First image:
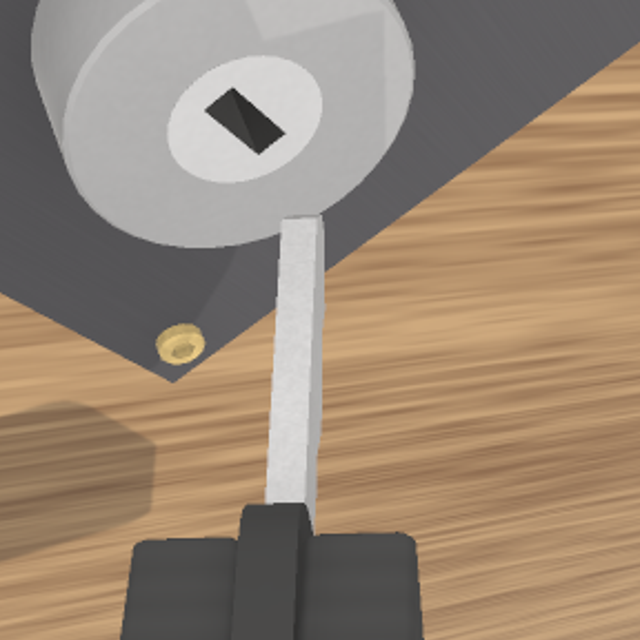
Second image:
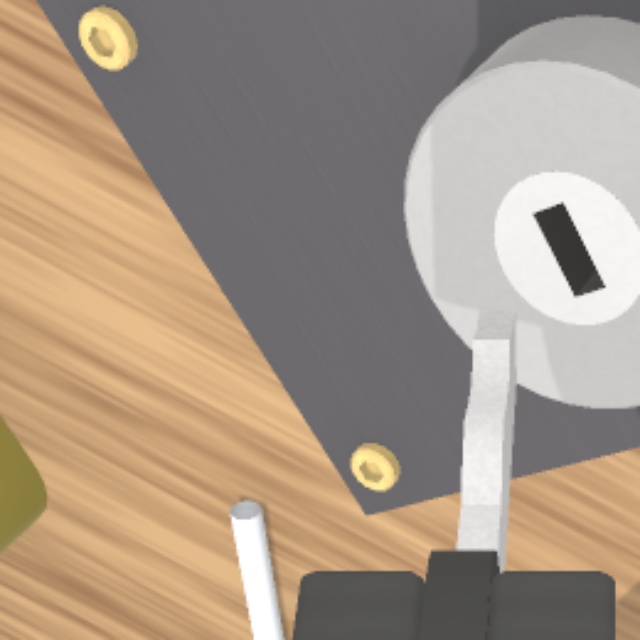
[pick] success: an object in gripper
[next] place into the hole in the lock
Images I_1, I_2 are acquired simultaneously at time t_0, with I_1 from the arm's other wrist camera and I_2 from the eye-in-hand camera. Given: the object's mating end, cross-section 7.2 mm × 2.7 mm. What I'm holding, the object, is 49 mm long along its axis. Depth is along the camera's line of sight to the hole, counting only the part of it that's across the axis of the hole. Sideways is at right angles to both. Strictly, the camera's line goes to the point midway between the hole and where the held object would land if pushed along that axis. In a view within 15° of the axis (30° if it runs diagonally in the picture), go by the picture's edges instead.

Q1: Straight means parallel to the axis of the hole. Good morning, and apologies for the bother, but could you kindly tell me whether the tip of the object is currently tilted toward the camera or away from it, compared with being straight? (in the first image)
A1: Away
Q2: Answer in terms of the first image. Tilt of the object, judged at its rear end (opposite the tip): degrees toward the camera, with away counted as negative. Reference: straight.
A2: 10°
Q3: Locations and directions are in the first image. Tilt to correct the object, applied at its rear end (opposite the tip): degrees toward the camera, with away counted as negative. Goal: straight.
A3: -10°
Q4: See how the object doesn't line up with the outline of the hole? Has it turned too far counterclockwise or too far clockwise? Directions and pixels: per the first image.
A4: clockwise
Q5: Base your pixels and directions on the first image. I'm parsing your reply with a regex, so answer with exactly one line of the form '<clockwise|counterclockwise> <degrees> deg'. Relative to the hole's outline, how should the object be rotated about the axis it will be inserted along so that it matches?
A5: counterclockwise 29 deg
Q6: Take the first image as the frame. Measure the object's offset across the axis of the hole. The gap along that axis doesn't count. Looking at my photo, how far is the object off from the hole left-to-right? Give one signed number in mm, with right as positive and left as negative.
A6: +1.2 mm
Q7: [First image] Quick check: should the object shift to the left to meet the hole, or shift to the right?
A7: It should shift to the left.
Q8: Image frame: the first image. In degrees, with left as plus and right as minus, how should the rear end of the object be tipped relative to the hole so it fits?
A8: -19°
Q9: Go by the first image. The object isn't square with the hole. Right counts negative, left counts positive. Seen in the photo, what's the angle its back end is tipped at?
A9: 19°
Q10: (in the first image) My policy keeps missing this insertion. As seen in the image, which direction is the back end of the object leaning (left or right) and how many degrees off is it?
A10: Left, 19 degrees
